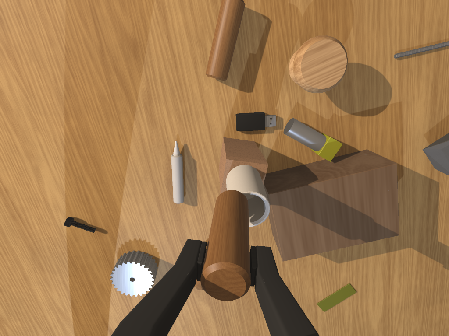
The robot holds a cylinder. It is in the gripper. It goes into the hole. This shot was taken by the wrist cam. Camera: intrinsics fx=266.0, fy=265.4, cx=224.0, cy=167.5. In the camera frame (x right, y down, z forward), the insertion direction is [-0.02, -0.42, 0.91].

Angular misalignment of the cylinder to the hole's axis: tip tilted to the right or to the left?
right
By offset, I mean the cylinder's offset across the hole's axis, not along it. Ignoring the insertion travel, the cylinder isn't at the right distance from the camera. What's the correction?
Move it farther from the camera.
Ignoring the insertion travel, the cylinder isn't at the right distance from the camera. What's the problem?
It's too close to the camera.
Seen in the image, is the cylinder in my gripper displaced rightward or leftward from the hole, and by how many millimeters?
Leftward, 10.9 mm
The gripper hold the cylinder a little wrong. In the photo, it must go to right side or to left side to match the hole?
Right side
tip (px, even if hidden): [232, 203]
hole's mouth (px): [249, 210]
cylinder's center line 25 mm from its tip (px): [230, 224]
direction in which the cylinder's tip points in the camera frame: [0.07, -0.37, 0.92]
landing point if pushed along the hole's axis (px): [231, 200]
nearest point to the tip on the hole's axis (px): [249, 213]
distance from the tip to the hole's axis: 1.48 cm
